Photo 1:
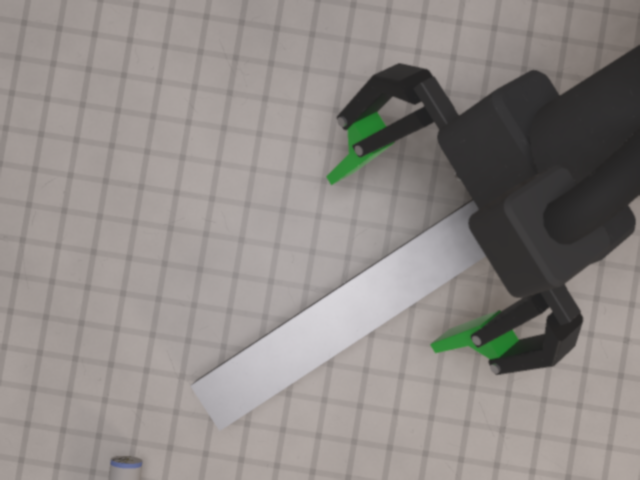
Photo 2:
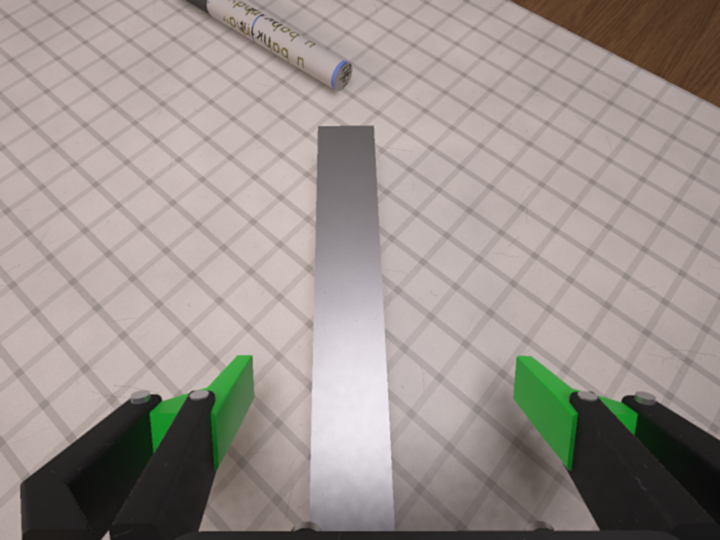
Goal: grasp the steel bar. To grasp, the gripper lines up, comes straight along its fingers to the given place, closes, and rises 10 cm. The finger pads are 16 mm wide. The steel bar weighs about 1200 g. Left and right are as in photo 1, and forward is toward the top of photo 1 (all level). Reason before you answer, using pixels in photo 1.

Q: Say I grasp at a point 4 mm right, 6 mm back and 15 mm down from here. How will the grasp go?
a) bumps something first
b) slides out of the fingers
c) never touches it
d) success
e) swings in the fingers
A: Open fingertips: (349, 194) and (443, 345)
Their height above the table: 14 mm
Way in: clear.
The fingers overlap it by 18 mm from their tips.
Width at the pads: 26 mm
Once gripped, the pads press on it head-on.
Weight: about 1200 g
Center of mass: (395, 281)
The pads can hold that.
Answer: d
